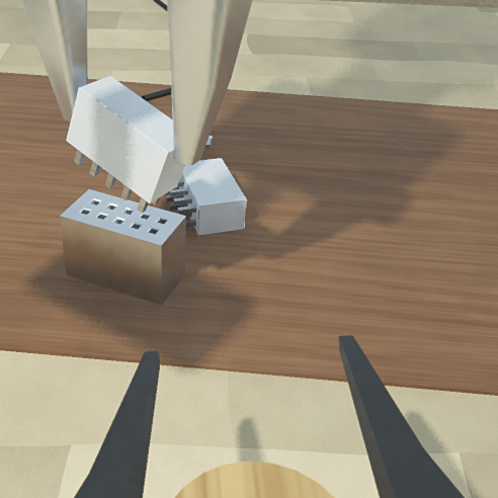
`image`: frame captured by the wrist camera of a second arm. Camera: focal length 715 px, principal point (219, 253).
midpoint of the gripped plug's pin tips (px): (116, 182)
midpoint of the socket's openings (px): (123, 215)
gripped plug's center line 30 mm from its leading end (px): (136, 118)
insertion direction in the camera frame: [-0.04, 0.80, 0.60]
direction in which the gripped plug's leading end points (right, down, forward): [-0.33, 0.69, 0.65]
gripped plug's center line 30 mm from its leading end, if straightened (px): (112, 109)
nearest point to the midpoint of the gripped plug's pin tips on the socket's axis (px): (120, 162)
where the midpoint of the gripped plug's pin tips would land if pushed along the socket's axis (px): (119, 236)
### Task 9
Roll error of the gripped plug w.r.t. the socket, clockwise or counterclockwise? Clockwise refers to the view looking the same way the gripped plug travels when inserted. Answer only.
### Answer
clockwise
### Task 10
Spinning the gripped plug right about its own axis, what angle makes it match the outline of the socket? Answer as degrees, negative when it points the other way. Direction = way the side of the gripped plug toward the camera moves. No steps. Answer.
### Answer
11
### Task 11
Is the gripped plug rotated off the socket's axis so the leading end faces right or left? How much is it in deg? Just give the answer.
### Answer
left, 16 deg
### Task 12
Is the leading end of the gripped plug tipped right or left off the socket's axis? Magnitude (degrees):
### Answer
left, 16 deg
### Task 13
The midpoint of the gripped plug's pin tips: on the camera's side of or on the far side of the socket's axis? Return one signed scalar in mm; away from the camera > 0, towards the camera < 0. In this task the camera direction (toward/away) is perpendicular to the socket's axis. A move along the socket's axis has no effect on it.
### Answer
-15
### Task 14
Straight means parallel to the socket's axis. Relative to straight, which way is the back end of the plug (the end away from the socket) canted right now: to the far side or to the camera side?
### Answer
Camera side
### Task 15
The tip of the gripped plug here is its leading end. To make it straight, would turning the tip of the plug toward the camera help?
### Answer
Yes
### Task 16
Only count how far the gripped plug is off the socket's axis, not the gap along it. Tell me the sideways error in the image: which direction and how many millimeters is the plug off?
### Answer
Left, 2 mm
